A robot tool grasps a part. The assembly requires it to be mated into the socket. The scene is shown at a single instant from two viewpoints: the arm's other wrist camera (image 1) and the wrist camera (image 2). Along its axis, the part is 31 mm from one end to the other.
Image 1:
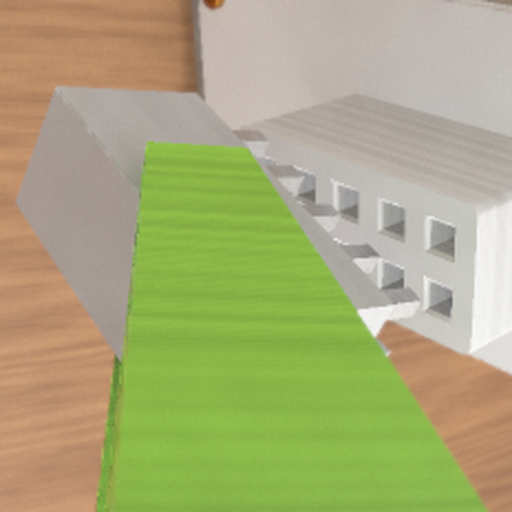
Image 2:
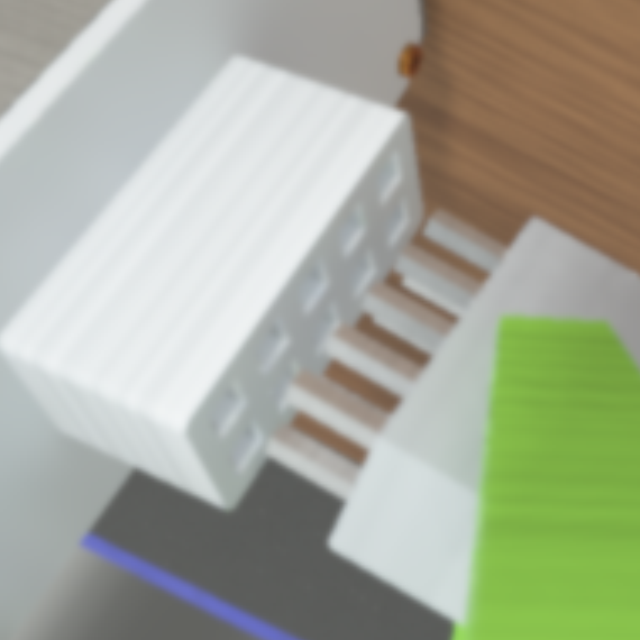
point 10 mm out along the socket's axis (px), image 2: (402, 342)

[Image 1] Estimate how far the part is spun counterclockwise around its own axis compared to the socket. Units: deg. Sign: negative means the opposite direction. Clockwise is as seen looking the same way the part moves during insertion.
-22

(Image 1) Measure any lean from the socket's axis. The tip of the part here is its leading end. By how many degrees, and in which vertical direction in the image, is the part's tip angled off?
12° down

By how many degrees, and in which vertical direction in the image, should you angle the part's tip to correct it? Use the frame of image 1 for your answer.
12° up
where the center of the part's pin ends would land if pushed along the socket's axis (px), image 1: (344, 232)
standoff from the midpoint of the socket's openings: 4.6 mm
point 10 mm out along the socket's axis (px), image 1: (286, 254)
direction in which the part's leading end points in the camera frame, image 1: [0.81, 0.00, 0.58]
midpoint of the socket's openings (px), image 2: (320, 308)
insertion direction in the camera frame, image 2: [-0.90, -0.36, 0.26]
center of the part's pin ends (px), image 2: (358, 321)

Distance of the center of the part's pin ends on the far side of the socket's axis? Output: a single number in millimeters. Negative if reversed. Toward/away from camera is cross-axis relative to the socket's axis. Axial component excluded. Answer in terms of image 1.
0.3
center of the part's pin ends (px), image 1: (318, 242)
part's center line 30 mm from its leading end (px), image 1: (118, 254)
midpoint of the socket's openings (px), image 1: (345, 231)

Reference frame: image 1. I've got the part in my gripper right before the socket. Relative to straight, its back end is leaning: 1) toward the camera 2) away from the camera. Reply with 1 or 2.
1
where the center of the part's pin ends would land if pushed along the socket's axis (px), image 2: (321, 305)
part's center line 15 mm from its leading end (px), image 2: (482, 392)

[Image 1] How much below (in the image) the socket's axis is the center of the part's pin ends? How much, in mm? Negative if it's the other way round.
0.0
